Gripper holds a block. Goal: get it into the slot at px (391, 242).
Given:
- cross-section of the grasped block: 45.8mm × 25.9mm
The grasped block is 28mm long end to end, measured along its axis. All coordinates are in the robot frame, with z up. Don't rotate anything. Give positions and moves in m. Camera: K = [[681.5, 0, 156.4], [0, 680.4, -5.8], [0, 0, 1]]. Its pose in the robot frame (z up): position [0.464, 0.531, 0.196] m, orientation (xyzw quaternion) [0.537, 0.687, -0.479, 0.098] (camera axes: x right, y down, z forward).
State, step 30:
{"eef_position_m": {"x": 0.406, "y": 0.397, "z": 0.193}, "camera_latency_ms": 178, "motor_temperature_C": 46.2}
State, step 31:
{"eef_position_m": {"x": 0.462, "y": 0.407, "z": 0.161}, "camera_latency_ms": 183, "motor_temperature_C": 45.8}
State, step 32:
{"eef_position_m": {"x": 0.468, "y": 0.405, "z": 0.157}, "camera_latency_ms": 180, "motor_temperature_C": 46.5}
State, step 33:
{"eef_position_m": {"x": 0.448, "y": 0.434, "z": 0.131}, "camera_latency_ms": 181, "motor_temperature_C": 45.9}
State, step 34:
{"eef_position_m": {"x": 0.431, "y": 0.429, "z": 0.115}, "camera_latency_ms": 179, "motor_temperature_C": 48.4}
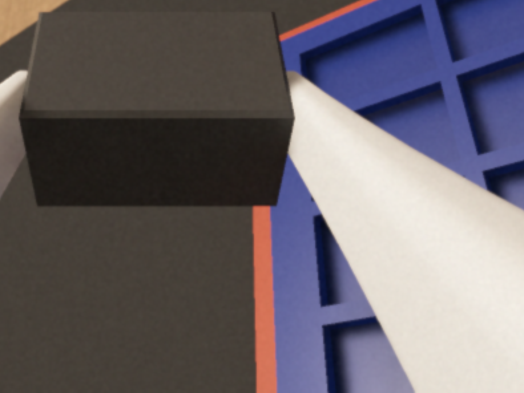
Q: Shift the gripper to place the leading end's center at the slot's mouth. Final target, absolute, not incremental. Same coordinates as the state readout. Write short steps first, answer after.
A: Now at {"x": 0.431, "y": 0.429, "z": 0.115}
Move by {"x": -0.014, "y": 0.006, "z": -0.084}
x: 0.431 - 0.014 = 0.417
y: 0.429 + 0.006 = 0.435
z: 0.115 - 0.084 = 0.031
Answer: {"x": 0.417, "y": 0.435, "z": 0.031}
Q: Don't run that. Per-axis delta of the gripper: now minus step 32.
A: {"x": -0.037, "y": 0.024, "z": -0.042}
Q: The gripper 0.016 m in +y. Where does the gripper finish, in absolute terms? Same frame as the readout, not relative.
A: {"x": 0.431, "y": 0.445, "z": 0.115}
